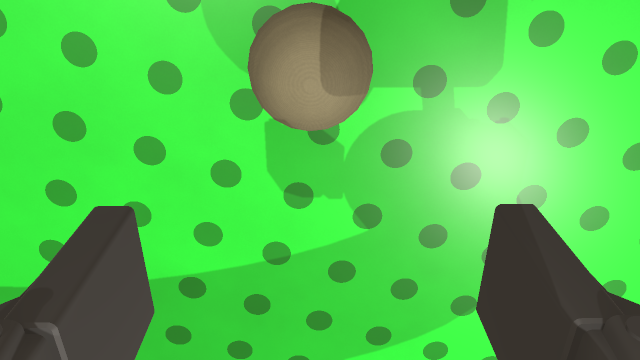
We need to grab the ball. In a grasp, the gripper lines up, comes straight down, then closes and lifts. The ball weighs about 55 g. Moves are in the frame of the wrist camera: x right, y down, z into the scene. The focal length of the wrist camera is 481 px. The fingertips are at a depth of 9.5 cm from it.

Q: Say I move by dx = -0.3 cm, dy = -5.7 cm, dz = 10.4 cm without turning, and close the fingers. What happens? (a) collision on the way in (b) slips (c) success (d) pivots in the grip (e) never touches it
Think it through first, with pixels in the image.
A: Open fingertips: (230, 81) and (392, 80)
Their height above the table: 4.7 cm
Way in: clear.
The fingers overlap it by 0.8 cm from their tips.
They meet a corner or a slope.
That's too steep for friction to hold.
Answer: b

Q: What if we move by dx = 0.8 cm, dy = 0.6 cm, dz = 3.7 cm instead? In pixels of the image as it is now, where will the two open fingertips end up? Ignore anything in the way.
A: (223, 259) and (466, 258)

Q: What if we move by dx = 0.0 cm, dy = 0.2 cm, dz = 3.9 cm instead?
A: (196, 245) and (436, 244)

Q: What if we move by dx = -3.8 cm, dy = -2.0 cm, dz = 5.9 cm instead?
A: (94, 169) and (303, 168)

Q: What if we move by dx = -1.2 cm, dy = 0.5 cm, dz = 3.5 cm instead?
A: (148, 259) and (395, 258)

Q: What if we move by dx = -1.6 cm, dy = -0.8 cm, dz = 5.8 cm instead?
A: (162, 205) and (372, 204)

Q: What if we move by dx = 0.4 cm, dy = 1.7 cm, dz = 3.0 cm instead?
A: (202, 307) and (460, 305)

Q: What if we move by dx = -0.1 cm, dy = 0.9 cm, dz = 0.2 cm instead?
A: (143, 307) and (474, 304)
